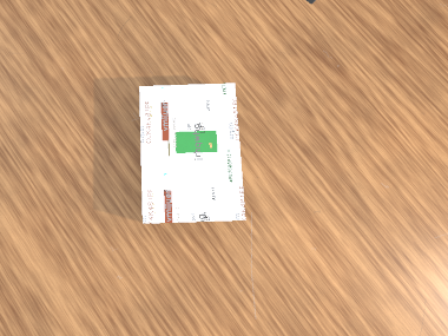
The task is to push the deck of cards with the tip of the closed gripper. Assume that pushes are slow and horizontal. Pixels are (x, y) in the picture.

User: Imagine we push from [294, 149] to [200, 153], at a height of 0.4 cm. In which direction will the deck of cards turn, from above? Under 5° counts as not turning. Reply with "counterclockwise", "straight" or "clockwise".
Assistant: straight
